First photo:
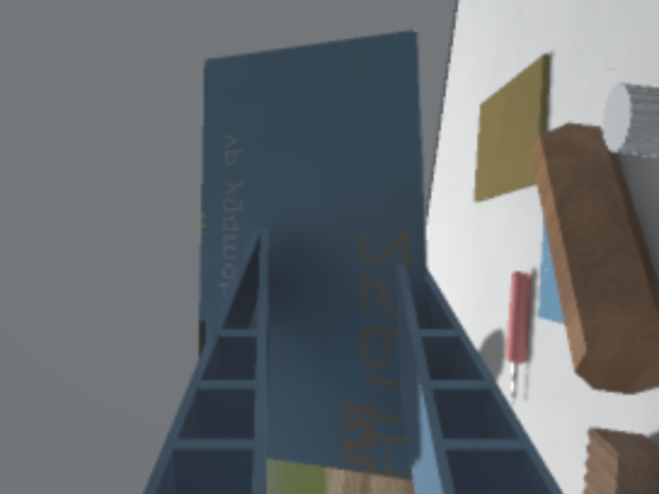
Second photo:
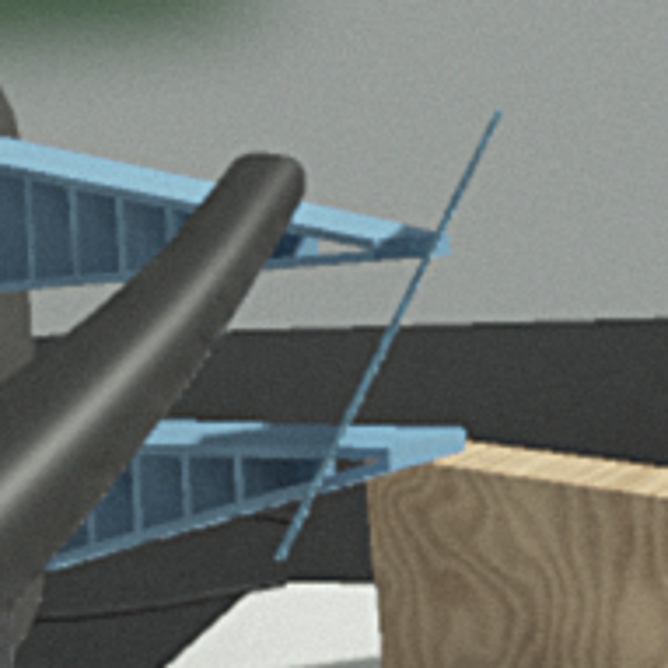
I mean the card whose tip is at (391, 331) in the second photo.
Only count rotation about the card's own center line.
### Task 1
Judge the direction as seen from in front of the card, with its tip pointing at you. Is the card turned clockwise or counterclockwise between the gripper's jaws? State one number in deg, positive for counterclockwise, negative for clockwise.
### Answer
-31
